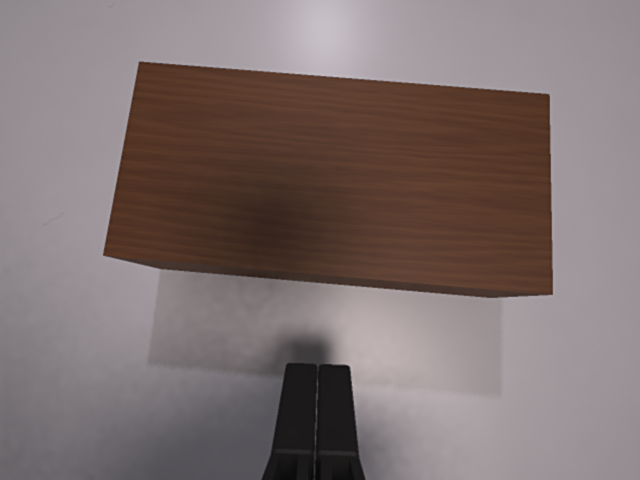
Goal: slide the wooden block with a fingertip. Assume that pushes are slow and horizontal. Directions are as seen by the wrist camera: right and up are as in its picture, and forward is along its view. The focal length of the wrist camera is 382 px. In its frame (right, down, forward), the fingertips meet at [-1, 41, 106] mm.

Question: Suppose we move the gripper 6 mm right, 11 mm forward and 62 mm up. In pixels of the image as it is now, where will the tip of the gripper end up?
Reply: [336, 172]

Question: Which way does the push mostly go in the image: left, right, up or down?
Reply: up

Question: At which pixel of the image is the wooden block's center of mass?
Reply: [332, 191]

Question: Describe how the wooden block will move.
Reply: It slides along with almost no turn.
